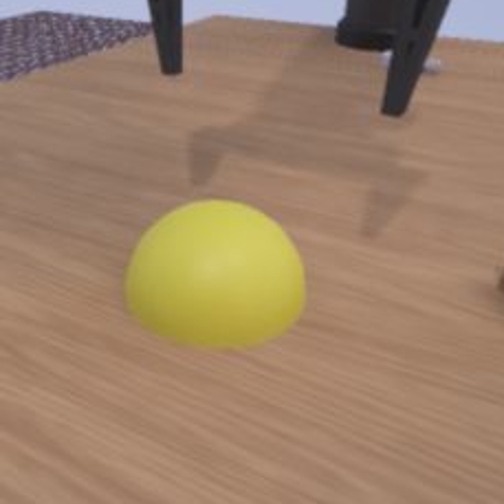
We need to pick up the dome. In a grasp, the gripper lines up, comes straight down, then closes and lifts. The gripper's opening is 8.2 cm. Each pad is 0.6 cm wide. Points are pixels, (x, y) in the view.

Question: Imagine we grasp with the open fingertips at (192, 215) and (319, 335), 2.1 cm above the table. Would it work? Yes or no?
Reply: No
